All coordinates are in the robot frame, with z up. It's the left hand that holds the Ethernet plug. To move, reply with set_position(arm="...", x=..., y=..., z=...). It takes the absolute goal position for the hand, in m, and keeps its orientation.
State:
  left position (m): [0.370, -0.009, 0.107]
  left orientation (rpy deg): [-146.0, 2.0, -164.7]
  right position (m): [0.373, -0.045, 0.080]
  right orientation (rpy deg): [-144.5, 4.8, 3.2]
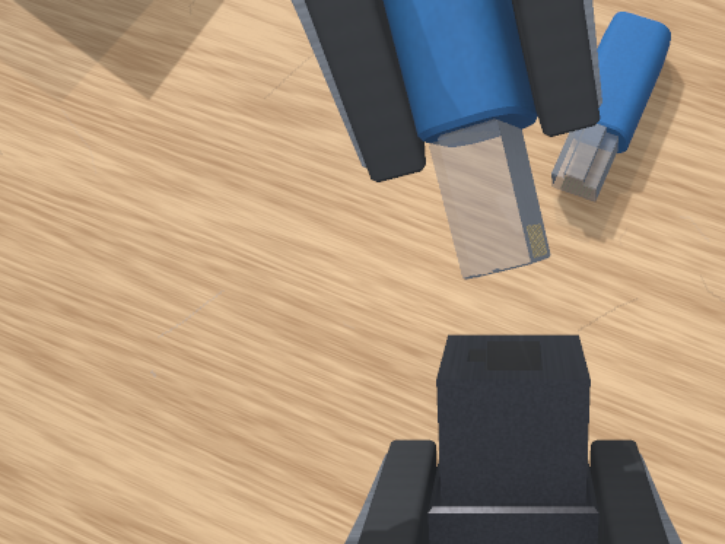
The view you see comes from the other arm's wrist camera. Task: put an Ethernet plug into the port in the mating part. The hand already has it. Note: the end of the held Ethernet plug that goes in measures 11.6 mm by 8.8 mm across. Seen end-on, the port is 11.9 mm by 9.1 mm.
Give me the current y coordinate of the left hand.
-0.009
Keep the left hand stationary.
set_position(arm="left", x=0.370, y=-0.009, z=0.107)
